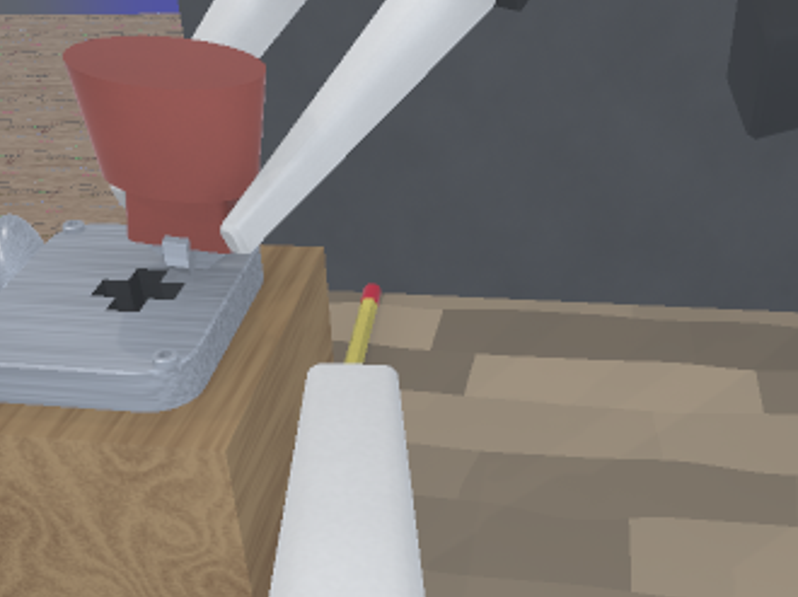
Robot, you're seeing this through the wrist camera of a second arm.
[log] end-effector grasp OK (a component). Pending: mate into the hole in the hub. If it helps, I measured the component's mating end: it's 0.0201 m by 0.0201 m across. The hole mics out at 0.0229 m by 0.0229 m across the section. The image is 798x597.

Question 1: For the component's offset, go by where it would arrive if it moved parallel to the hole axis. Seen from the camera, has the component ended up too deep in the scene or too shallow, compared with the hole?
Too deep
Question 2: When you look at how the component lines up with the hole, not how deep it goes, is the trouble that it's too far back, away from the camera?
Yes
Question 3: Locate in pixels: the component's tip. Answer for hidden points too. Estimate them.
(191, 264)
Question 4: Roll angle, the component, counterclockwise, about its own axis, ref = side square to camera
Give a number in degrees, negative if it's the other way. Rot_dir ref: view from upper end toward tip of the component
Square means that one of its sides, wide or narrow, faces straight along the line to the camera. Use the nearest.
-22
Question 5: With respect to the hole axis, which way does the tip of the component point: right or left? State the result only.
left
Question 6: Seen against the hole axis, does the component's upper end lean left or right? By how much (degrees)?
2 degrees right
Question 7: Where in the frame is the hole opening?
(138, 289)
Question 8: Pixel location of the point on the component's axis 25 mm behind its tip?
(179, 175)
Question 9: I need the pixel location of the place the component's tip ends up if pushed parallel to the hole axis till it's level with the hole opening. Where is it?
(192, 267)
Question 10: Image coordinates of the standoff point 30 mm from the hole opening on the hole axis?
(111, 173)
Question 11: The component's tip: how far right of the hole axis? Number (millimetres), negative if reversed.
15.1
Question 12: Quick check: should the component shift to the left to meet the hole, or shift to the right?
It should shift to the left.
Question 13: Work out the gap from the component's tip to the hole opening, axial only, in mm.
1.1
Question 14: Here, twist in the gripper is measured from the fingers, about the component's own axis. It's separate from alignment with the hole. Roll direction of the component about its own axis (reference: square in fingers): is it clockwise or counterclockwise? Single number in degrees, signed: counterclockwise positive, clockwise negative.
24
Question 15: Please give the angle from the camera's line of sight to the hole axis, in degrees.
64
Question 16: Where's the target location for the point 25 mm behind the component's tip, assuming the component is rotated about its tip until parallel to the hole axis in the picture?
(174, 169)
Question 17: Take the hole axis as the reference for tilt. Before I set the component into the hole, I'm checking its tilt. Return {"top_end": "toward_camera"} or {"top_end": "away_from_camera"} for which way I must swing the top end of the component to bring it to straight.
{"top_end": "away_from_camera"}
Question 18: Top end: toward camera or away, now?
toward
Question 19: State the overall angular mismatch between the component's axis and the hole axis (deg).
8
